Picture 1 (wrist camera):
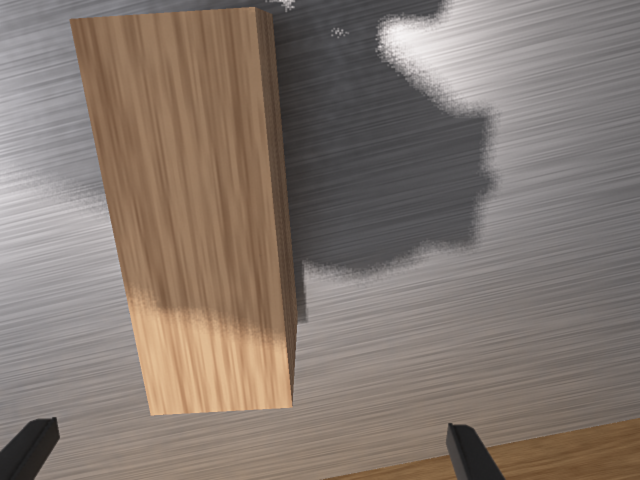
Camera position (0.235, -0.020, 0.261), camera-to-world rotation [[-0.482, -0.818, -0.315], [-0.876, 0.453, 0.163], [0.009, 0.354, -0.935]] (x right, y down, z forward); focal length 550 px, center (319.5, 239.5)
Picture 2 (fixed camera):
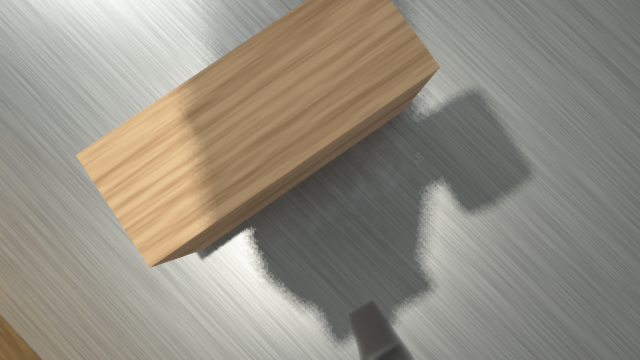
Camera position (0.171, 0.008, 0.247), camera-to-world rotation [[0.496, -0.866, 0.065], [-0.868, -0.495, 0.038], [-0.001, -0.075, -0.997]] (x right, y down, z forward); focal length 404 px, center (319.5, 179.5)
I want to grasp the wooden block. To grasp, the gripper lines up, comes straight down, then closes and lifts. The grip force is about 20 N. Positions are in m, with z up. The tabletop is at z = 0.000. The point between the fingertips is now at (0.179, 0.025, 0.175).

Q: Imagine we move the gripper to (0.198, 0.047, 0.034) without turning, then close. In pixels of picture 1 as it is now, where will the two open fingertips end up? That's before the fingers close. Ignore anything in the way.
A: (134, 192) and (308, 196)

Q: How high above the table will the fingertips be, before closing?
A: 0.034 m

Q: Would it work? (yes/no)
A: yes
